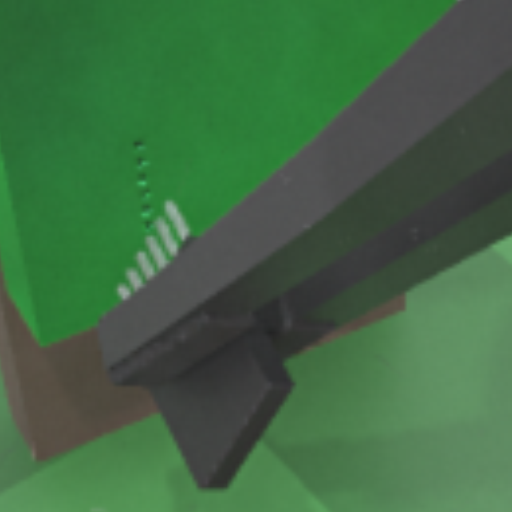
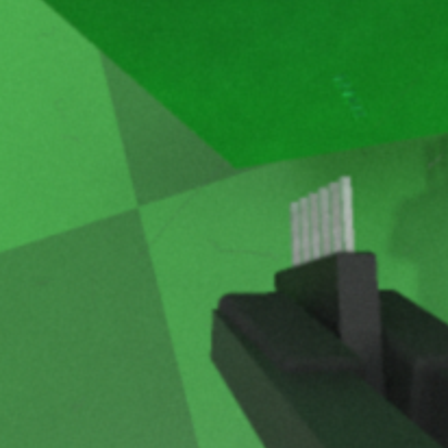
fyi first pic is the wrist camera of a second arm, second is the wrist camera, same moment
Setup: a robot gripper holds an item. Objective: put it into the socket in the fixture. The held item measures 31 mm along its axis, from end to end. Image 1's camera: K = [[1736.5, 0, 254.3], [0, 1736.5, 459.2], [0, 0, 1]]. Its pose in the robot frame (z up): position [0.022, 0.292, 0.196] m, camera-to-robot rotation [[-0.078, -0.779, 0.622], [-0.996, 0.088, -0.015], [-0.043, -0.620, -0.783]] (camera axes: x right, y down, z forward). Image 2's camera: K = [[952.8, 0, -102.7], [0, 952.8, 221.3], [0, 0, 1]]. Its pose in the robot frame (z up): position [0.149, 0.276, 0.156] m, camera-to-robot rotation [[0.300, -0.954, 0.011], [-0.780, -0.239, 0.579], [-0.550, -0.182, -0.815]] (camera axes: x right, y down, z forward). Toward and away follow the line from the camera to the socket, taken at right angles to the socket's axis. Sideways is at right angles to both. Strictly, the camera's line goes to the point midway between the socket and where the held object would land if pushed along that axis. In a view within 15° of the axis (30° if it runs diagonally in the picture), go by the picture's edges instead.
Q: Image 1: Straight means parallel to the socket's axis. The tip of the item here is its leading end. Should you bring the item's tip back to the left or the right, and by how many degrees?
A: The left, 5°
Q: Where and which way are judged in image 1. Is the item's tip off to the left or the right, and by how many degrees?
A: The right, 5°
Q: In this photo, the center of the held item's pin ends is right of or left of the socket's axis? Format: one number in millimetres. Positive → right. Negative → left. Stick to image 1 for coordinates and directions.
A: -4.0
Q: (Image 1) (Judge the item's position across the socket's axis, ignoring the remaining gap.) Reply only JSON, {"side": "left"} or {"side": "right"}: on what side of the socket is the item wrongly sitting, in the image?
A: {"side": "left"}
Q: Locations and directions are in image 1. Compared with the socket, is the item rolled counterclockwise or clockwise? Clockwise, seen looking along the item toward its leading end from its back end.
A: clockwise
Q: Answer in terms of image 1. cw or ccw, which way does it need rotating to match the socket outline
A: ccw
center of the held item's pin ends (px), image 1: x=144, y=246
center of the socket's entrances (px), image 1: x=144, y=186
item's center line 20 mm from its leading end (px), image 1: x=209, y=368
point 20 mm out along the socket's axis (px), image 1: x=219, y=292
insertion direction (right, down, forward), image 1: [-0.46, -0.68, 0.57]
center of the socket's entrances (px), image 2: x=350, y=96
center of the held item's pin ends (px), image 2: x=317, y=191
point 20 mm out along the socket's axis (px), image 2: x=378, y=292
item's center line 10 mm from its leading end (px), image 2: x=322, y=289
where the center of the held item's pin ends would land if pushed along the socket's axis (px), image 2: x=305, y=105
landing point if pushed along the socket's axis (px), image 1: x=112, y=199
